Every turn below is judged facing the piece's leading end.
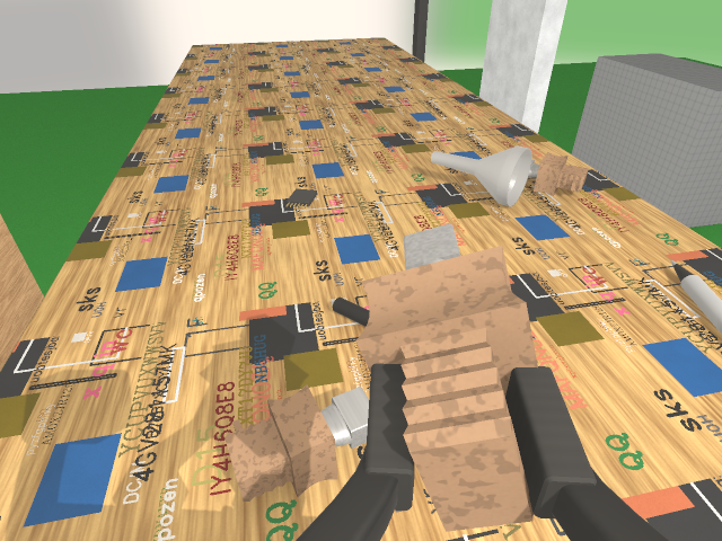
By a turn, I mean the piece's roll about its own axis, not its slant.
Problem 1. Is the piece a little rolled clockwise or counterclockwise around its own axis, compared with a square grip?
clockwise
